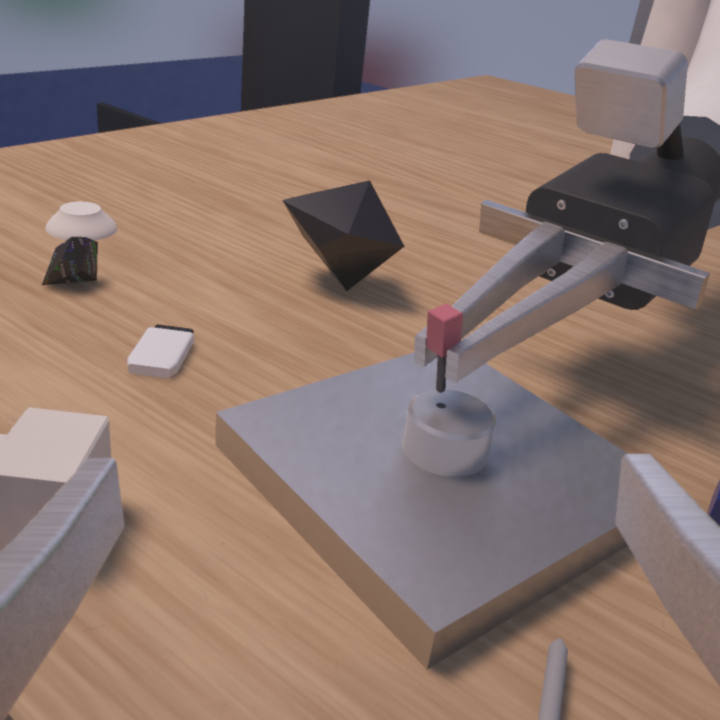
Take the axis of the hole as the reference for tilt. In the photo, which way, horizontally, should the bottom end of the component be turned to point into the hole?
Left
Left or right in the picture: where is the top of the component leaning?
Left
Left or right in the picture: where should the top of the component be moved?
Right
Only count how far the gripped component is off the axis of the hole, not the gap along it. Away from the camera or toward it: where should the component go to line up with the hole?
Toward it
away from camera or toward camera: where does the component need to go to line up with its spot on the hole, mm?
toward camera, 2.3 mm
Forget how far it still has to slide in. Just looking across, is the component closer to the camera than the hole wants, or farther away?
farther away
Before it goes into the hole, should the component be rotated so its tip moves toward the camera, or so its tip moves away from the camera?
It should be rotated so its tip moves toward the camera.
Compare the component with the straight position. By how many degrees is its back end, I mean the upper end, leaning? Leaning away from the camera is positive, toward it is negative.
-7.4°
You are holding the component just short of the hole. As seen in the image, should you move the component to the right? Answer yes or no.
Yes
